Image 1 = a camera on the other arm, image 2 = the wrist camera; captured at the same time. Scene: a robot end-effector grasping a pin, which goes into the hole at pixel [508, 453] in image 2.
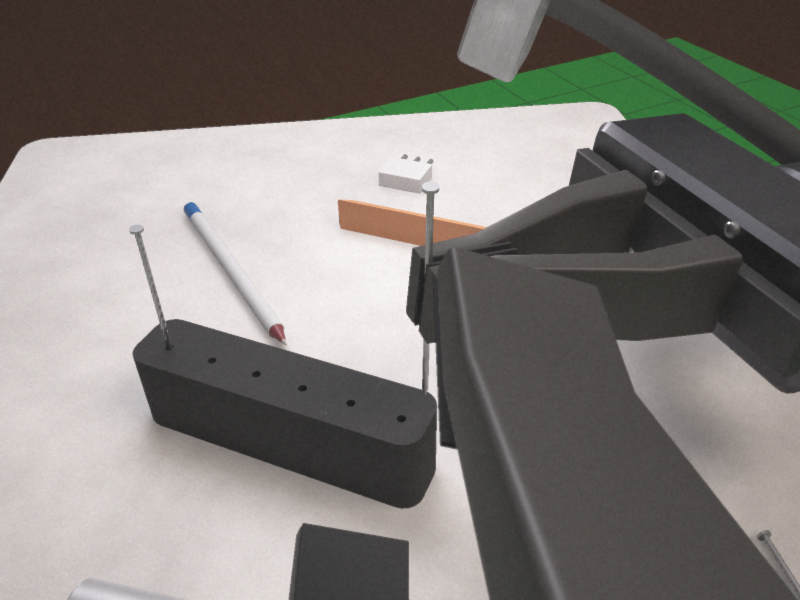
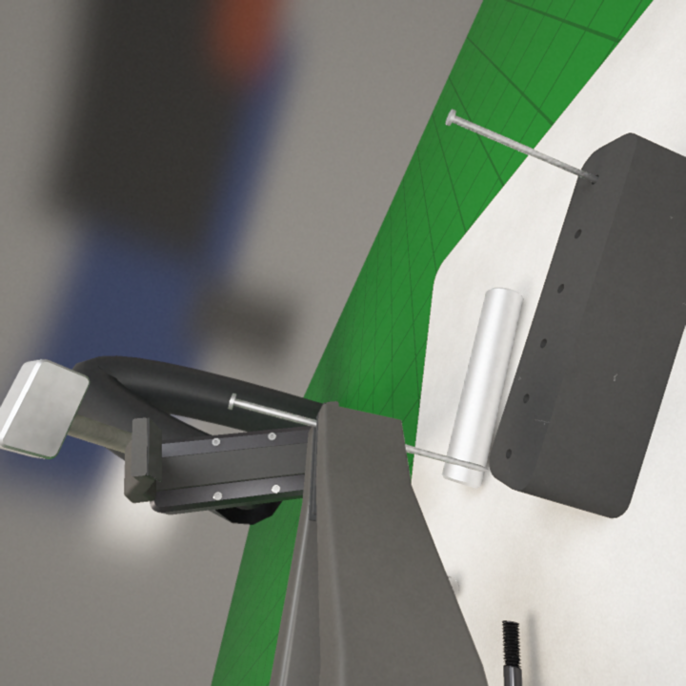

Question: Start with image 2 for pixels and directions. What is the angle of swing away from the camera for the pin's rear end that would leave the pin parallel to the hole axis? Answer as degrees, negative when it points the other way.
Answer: -2.3

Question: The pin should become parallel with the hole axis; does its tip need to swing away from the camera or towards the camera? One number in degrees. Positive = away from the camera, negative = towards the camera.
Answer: 2.3

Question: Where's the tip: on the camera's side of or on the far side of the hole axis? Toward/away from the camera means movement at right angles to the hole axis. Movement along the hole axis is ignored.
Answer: camera's side
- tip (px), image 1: [425, 394]
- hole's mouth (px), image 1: [401, 418]
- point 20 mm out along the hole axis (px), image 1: [400, 374]
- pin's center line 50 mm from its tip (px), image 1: [428, 273]
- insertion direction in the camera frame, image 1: [0.02, 0.78, 0.63]
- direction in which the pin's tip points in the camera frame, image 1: [0.00, 0.75, 0.66]
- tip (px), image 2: [489, 470]
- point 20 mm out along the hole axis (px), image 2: [451, 436]
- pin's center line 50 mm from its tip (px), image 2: [328, 427]
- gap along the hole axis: 7.9 mm
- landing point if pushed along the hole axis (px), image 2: [512, 477]
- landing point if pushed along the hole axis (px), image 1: [424, 411]

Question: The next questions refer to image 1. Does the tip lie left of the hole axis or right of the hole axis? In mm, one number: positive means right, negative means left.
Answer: 7.6

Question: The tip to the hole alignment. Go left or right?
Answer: left
